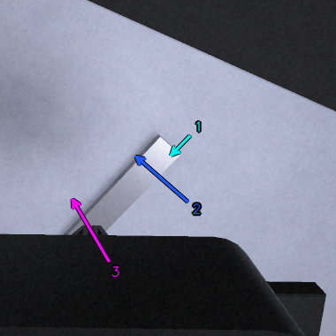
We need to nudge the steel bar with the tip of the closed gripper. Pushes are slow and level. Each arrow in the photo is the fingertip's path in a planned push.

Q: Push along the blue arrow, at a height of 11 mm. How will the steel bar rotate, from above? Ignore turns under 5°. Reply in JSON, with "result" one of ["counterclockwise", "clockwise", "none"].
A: {"result": "counterclockwise"}
